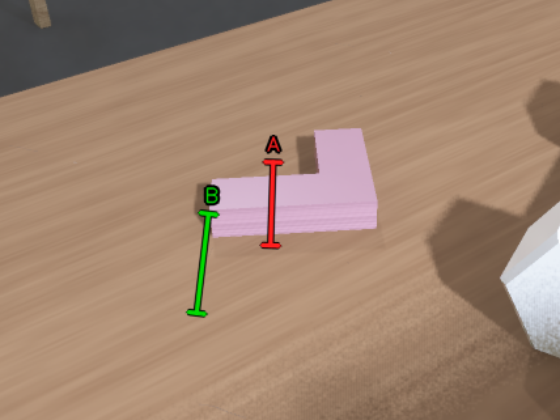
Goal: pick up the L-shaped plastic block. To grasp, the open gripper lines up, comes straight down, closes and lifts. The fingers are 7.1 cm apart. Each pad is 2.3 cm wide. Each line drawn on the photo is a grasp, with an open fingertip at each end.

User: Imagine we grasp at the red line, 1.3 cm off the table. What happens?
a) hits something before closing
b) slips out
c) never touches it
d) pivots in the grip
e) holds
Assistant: e
